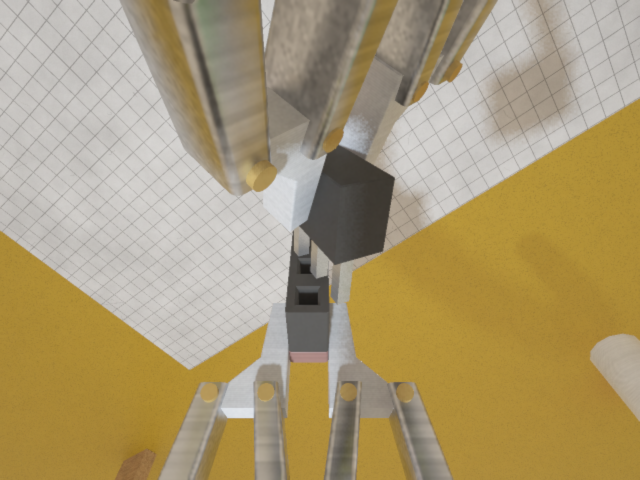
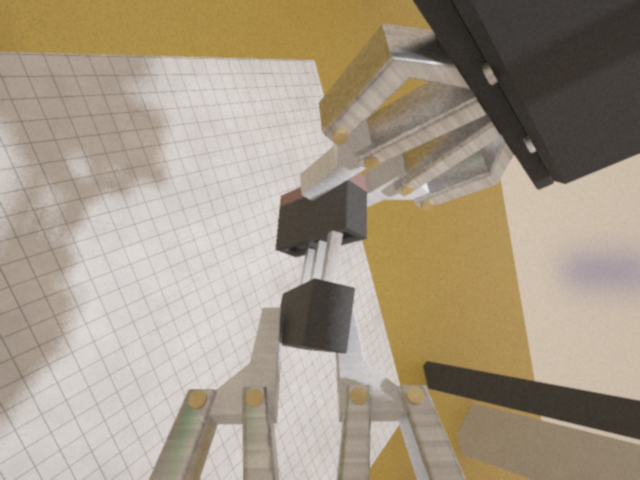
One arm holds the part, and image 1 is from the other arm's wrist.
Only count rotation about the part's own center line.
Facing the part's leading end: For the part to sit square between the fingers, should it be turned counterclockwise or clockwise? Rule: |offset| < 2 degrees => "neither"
clockwise
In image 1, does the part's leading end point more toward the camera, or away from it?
away
